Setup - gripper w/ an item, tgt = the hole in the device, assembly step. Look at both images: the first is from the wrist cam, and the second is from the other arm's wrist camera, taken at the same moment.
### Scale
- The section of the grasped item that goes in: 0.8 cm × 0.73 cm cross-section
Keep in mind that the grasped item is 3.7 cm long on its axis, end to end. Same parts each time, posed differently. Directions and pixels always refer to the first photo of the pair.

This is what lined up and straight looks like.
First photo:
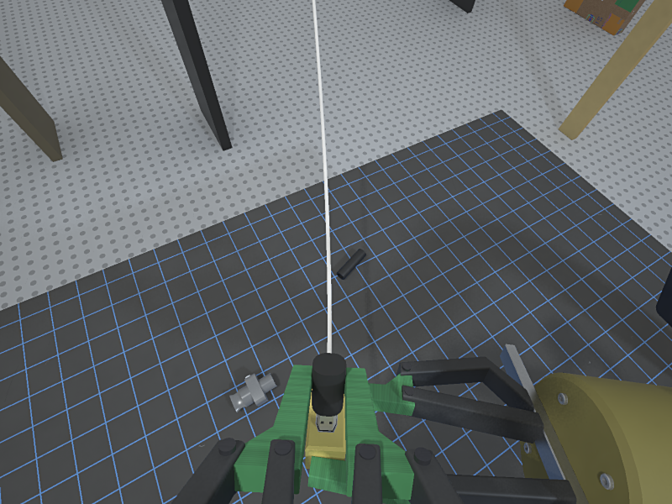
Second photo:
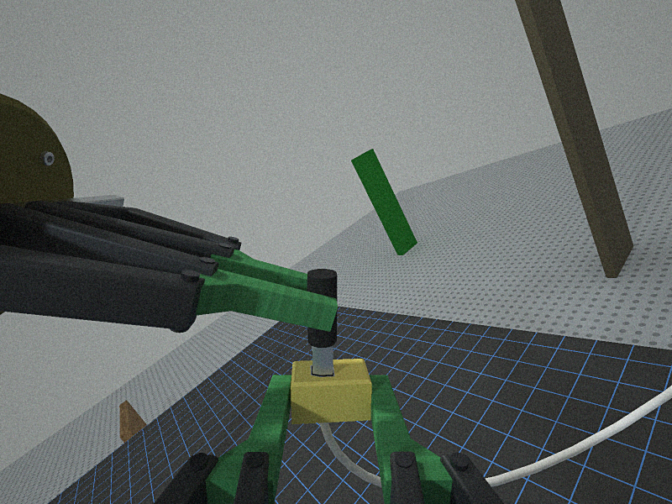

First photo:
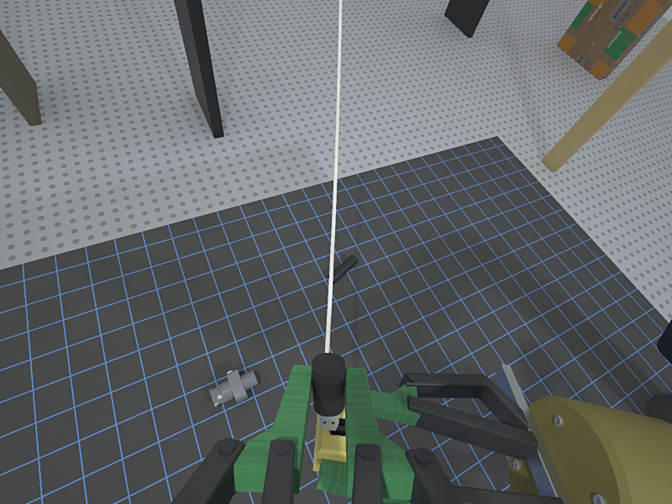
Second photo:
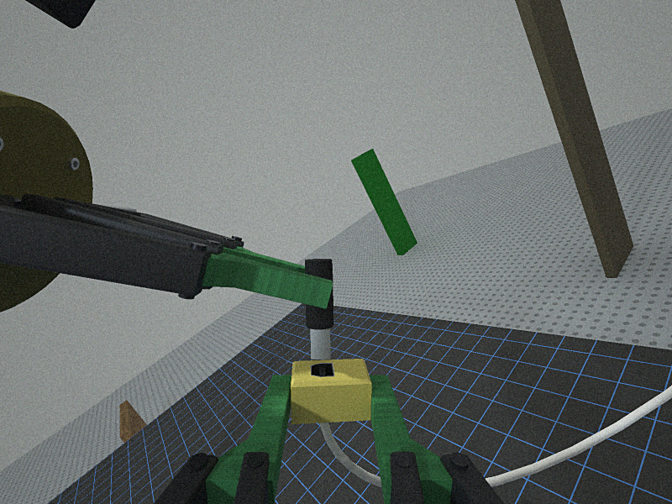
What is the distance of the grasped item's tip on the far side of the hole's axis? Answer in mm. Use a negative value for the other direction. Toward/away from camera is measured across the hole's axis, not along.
-1.5
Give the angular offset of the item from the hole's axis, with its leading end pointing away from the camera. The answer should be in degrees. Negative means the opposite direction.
3
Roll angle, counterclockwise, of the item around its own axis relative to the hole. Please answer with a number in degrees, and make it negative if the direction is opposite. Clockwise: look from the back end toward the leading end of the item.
0
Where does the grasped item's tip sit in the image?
(329, 422)
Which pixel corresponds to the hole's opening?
(338, 426)
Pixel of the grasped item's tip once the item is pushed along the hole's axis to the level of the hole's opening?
(328, 426)
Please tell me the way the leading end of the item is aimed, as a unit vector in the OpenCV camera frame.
[0.00, 0.85, 0.53]
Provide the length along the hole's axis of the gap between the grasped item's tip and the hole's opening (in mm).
3.1

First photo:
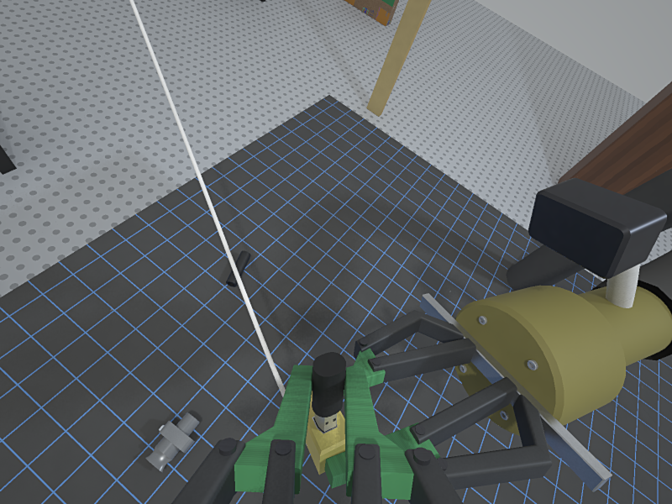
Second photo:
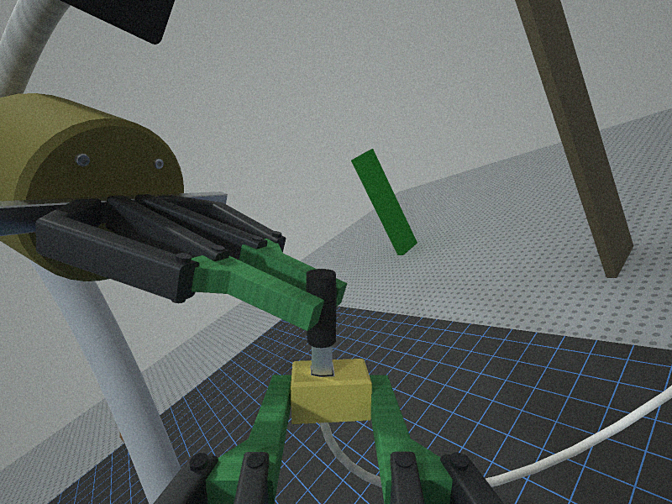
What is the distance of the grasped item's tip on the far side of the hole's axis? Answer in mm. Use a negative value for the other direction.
-0.2
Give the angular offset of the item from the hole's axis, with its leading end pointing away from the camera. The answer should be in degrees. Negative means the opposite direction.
0
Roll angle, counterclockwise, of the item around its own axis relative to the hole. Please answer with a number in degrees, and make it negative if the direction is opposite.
0
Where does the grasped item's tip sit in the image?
(326, 421)
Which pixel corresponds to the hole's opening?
(325, 421)
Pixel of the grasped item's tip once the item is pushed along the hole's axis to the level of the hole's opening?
(326, 422)
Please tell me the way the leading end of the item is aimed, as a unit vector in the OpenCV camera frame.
[-0.05, 0.85, 0.53]
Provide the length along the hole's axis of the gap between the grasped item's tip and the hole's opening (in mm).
0.2

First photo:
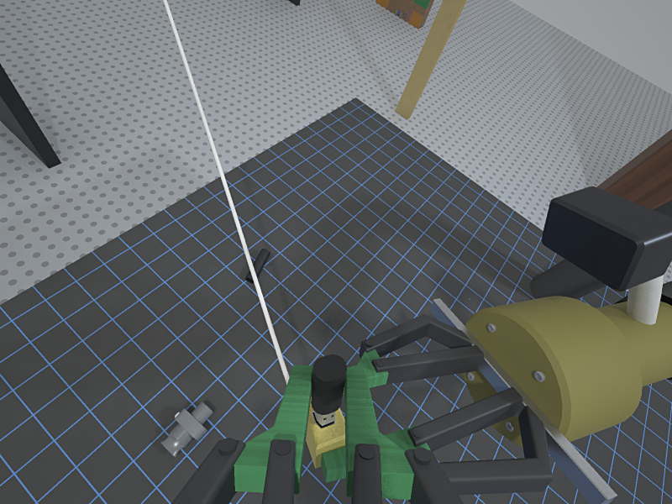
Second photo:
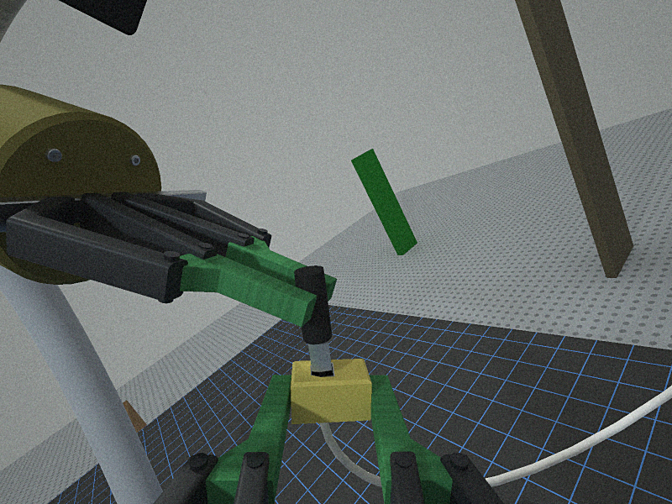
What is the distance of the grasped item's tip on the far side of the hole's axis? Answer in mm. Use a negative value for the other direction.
-0.2
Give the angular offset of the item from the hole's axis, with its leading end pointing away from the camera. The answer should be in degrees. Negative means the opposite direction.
6
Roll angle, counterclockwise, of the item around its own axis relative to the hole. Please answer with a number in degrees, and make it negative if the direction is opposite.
1
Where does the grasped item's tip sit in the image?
(324, 415)
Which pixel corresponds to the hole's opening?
(324, 417)
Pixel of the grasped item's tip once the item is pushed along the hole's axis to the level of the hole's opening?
(324, 417)
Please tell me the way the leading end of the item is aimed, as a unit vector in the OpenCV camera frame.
[-0.07, 0.78, 0.62]
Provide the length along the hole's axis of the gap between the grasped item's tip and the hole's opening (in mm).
1.5
